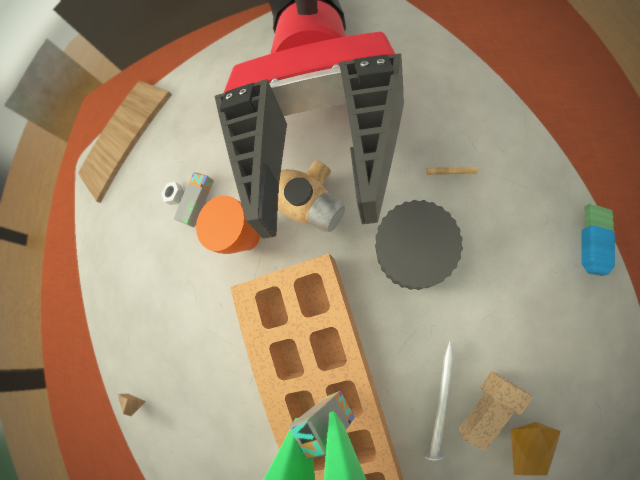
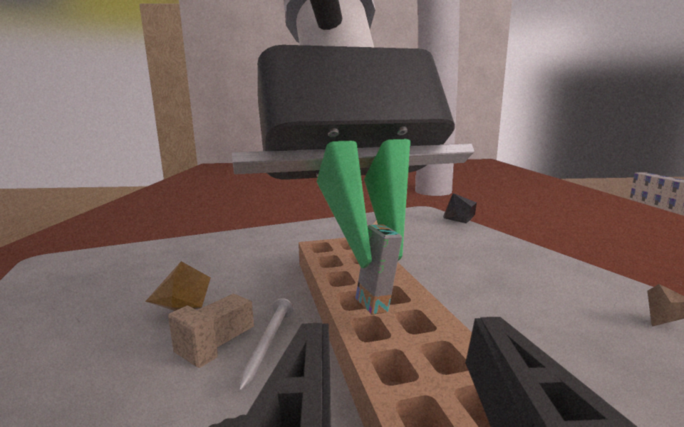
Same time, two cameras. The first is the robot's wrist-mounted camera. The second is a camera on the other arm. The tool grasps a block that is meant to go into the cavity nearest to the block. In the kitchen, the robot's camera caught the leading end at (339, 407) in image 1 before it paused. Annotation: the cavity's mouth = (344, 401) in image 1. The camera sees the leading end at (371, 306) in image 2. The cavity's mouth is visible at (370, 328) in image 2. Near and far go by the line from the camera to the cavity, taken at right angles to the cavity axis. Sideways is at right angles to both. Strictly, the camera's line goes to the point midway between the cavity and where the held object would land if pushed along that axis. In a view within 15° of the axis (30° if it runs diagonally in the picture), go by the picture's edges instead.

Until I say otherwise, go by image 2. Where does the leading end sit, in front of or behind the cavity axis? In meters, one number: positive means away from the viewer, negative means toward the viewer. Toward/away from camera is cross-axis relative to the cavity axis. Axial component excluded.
-0.001

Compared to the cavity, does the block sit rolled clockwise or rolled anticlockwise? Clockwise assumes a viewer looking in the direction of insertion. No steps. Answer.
Anticlockwise

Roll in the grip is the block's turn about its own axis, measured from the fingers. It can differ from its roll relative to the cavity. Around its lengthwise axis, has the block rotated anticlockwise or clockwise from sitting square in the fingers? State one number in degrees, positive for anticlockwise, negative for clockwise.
+11.1

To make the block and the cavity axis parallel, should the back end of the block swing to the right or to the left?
Left
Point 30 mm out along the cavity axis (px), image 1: (334, 422)
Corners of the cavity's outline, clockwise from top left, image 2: (348, 319), (377, 314), (393, 338), (361, 343)
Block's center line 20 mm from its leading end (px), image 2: (377, 268)
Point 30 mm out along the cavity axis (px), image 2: (370, 272)
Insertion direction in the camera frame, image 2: [0.01, 0.96, 0.27]
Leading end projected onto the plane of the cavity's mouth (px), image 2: (370, 329)
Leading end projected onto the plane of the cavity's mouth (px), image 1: (343, 399)

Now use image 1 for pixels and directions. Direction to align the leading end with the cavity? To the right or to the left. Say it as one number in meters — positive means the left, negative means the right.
-0.001
